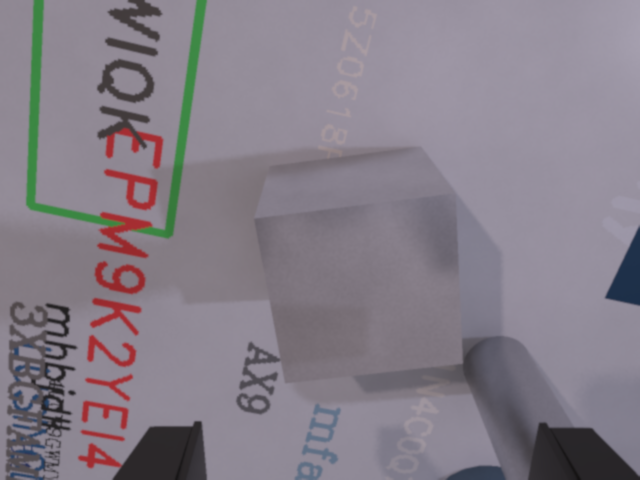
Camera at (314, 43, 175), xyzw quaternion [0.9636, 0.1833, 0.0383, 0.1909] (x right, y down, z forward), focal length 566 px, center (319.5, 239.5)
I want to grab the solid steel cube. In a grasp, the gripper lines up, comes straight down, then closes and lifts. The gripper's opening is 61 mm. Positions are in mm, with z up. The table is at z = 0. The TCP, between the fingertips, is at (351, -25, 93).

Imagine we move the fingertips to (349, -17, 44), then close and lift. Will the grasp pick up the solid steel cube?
Yes.
